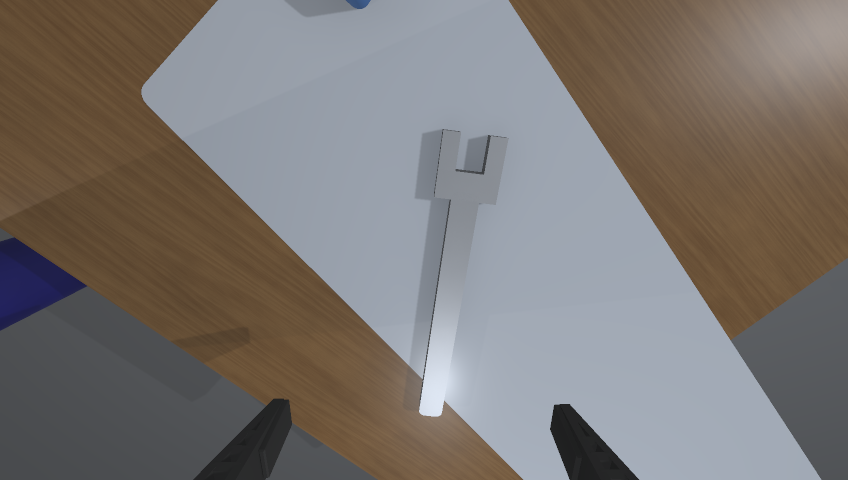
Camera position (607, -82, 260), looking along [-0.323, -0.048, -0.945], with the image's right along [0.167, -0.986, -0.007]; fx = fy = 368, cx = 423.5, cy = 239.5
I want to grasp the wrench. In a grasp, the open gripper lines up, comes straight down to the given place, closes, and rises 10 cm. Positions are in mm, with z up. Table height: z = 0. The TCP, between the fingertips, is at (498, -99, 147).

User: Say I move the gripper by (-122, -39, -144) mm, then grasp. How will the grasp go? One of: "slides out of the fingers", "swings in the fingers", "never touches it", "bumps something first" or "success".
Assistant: swings in the fingers
